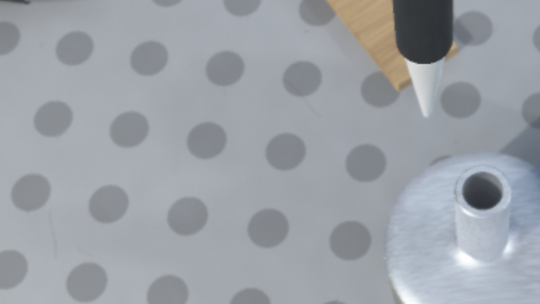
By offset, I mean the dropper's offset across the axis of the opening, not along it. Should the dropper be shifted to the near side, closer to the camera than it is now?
Yes
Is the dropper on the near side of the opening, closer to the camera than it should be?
No
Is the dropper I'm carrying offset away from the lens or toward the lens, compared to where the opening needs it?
It's offset away from the lens.
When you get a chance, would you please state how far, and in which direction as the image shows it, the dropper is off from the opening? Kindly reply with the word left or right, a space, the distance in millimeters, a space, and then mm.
left 11.6 mm
